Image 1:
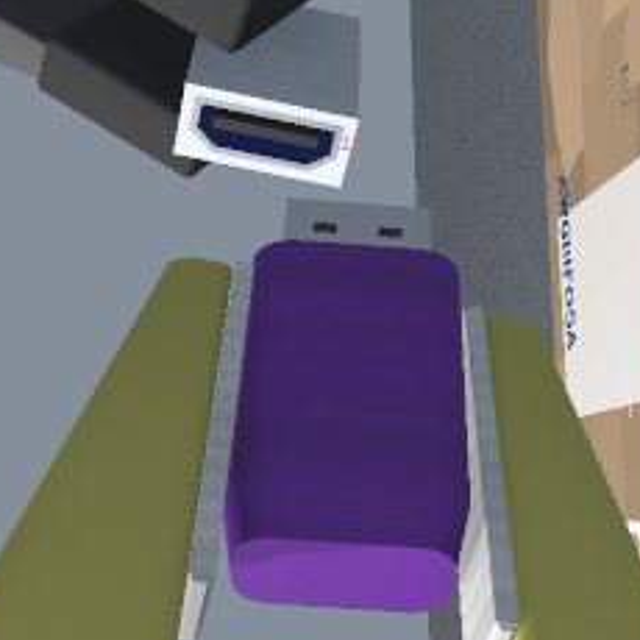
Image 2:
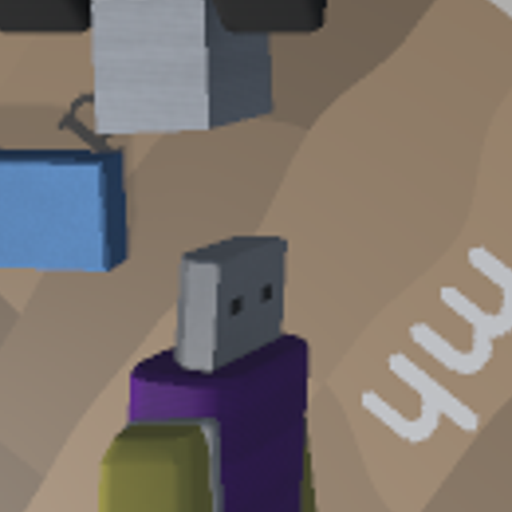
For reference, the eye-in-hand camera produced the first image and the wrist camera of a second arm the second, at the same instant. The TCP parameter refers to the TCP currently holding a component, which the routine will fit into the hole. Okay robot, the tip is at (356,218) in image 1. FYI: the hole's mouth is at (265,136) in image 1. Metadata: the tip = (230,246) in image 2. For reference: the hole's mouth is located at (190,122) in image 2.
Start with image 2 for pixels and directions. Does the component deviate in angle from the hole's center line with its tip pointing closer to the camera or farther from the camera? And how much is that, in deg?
Closer, 2°

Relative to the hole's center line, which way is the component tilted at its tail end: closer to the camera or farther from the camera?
Farther

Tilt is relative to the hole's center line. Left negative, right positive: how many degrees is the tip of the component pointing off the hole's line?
6°

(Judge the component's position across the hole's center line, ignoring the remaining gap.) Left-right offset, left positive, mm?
-2.9 mm

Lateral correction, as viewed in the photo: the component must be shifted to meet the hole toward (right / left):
Left

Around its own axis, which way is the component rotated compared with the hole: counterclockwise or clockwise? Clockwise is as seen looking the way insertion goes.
Counterclockwise

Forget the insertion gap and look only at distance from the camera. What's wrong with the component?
Too far from the camera.
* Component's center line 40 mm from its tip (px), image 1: (343,567)
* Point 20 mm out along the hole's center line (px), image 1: (250,248)
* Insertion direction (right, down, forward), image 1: [0.01, -0.60, 0.80]
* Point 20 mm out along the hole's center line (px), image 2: (201,374)
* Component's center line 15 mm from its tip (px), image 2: (220,422)
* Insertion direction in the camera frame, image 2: [-0.05, -1.00, 0.05]
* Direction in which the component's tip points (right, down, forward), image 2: [0.05, -1.00, 0.03]
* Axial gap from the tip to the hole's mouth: 11.4 mm
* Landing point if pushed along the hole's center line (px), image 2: (225,113)
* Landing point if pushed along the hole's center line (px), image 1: (357,157)

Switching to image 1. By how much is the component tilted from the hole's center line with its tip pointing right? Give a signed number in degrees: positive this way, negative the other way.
0
